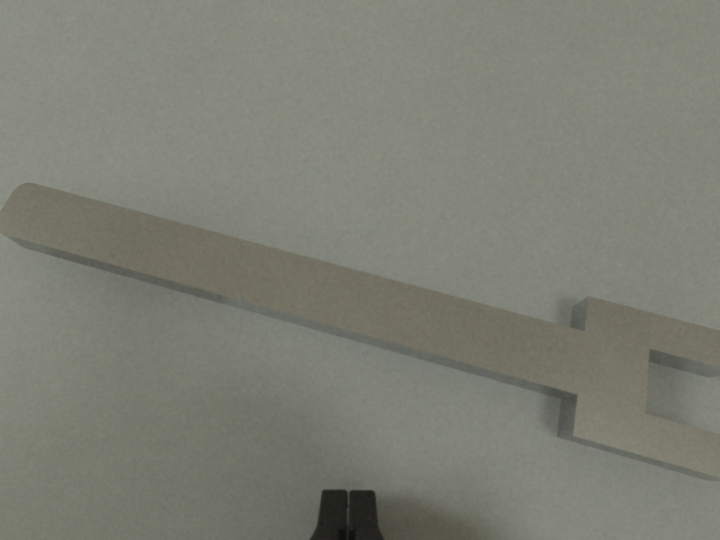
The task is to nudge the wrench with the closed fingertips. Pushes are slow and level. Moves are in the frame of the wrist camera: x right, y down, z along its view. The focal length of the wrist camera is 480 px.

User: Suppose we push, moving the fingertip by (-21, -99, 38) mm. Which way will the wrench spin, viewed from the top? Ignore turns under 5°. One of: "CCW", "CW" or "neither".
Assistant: CW

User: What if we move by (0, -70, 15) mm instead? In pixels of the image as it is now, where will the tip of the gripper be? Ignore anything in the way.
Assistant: (349, 211)
